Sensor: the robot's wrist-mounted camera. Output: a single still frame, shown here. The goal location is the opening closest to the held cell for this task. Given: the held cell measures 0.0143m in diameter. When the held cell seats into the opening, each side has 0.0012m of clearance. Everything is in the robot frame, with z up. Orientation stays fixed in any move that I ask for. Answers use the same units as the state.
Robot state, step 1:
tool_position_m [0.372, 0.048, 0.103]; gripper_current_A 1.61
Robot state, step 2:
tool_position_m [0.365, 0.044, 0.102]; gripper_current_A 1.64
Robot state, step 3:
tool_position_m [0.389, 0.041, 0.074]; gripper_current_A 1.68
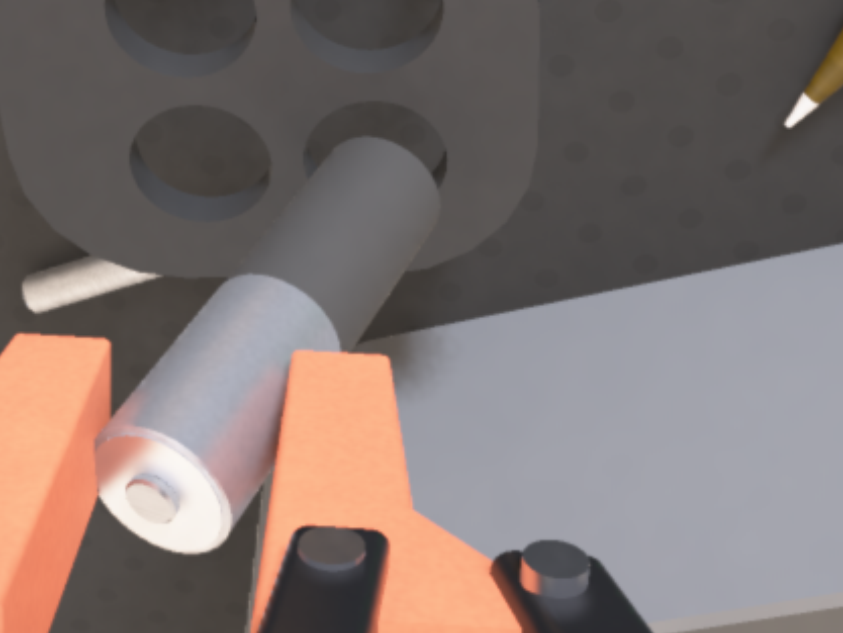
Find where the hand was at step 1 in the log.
[0.372, 0.048, 0.103]
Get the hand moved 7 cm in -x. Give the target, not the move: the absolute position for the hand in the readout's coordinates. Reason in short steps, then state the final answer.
Now at [0.389, 0.041, 0.074]
Move by [-0.070, 0.000, 0.000]
x: 0.389 - 0.070 = 0.319
y: 0.041 + 0.000 = 0.041
z: 0.074 + 0.000 = 0.074
Answer: [0.319, 0.041, 0.074]
